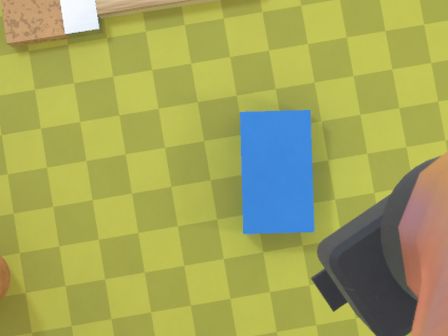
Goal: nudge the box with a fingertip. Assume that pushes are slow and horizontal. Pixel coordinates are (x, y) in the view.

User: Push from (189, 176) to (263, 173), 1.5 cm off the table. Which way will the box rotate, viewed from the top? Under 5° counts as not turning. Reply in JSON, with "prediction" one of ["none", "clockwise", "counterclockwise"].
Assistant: {"prediction": "none"}

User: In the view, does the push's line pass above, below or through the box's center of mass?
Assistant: Through it

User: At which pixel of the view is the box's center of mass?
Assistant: (276, 172)

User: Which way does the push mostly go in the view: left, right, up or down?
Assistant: right
